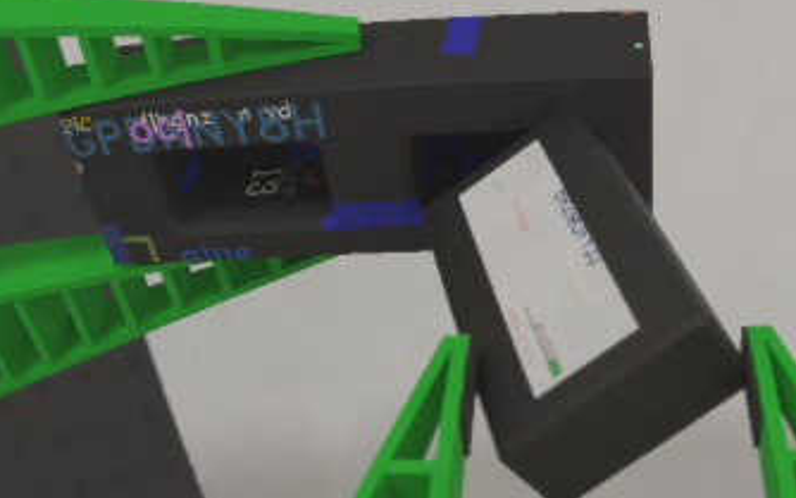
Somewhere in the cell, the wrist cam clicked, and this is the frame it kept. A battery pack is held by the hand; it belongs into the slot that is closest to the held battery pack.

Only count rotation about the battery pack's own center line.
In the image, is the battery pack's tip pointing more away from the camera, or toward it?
away
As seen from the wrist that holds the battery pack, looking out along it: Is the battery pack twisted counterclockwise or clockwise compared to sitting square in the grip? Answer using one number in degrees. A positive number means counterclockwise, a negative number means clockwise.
29.7
